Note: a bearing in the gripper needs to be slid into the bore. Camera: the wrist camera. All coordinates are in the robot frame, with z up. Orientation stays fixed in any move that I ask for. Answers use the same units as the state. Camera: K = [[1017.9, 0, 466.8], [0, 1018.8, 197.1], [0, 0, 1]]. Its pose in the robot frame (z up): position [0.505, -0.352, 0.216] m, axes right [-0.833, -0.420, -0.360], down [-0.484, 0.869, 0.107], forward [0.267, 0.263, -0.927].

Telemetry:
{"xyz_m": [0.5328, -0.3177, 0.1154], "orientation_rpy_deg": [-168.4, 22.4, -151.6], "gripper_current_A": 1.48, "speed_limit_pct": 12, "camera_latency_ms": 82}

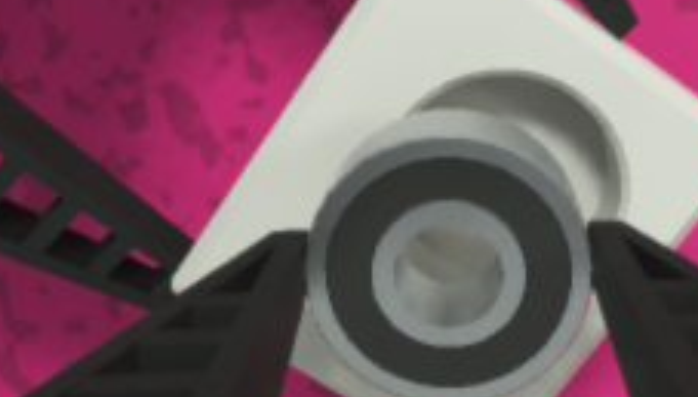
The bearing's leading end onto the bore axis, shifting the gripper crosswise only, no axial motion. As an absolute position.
[0.5275, -0.3212, 0.1129]

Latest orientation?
[-168.4, 22.4, -151.6]

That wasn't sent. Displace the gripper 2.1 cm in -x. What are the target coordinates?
[0.5118, -0.3177, 0.1154]
